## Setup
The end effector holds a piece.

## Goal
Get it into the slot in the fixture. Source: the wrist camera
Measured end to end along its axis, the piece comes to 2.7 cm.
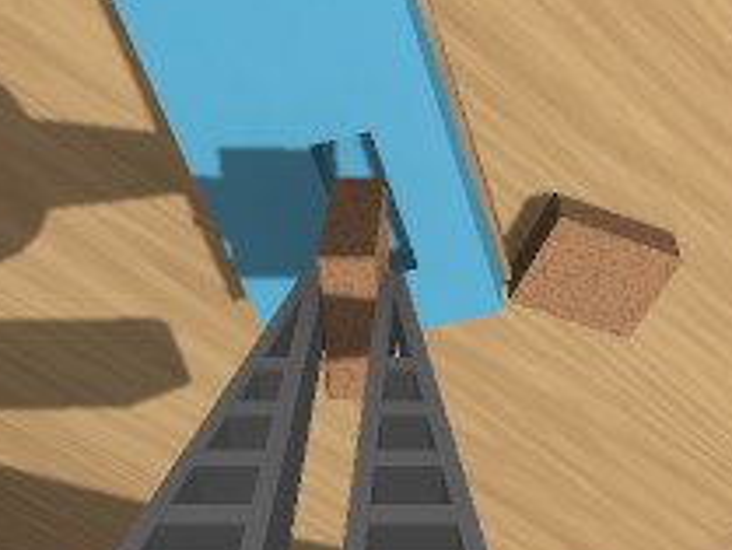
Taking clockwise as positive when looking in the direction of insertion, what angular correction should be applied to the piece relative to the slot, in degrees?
-15°
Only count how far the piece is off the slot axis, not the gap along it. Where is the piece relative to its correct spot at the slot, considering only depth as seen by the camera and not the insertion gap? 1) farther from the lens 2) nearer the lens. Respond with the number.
1
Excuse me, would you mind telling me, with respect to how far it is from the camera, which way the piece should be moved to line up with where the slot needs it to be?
Nearer the camera
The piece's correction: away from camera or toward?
Toward the camera.
